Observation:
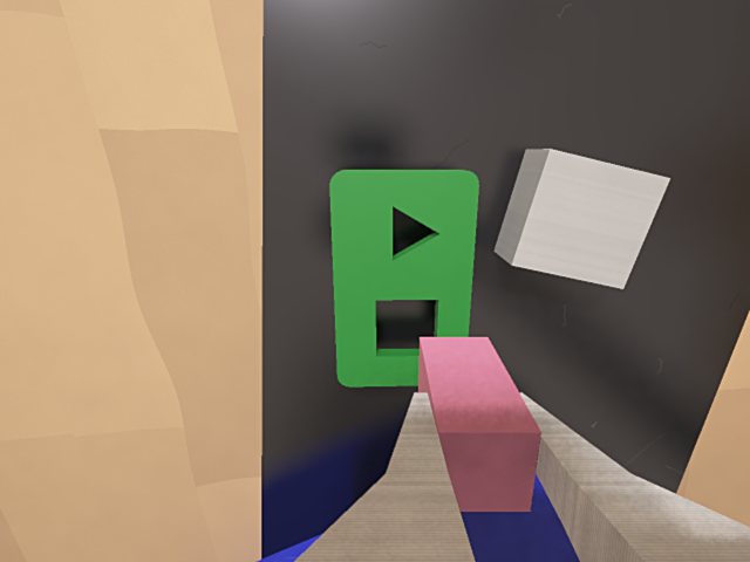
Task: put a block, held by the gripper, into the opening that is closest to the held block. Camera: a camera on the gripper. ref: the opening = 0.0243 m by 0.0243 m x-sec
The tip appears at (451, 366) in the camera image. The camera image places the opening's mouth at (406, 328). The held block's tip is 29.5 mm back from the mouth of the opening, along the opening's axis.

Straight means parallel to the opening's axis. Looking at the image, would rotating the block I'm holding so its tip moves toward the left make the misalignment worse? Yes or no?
No

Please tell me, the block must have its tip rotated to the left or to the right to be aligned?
To the left.

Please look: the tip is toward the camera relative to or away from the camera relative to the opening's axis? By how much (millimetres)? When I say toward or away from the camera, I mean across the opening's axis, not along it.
away, 3.6 mm

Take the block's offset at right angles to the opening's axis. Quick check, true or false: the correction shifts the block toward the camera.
True

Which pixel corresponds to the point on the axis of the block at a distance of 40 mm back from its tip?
(480, 456)

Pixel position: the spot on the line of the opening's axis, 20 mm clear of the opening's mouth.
(411, 353)

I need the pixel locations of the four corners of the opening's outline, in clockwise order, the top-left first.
(375, 300), (438, 299), (436, 355), (376, 356)

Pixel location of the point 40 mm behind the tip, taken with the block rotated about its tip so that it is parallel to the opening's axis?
(486, 456)

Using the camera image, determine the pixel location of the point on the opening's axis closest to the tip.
(414, 367)

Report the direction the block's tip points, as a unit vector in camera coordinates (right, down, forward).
[0.00, -0.30, 0.95]

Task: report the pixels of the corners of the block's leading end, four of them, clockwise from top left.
(419, 336), (487, 336), (482, 395), (417, 395)

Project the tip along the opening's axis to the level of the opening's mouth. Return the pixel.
(437, 328)

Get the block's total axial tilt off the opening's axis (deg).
2 degrees
